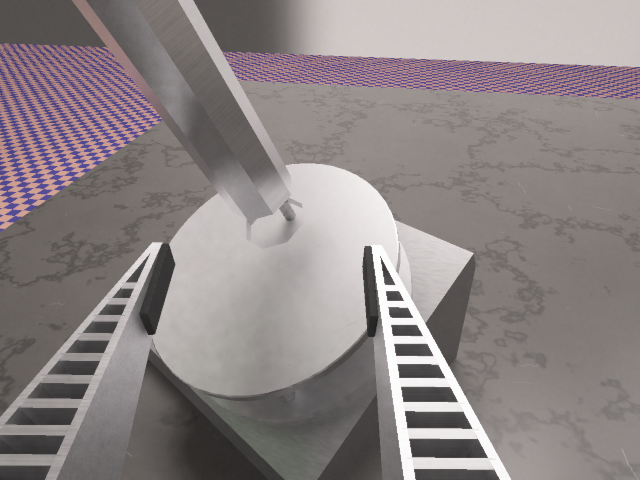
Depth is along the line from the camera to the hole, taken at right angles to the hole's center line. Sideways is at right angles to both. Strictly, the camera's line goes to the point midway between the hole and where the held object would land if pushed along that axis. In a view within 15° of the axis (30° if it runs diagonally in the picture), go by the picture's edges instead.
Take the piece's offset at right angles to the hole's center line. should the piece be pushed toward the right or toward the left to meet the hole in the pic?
toward the left
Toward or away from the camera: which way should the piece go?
Away from the camera
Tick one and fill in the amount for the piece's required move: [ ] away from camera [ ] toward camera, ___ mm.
Away from camera, 4.5 mm
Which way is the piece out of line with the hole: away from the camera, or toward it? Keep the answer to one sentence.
It is out of line toward the camera.
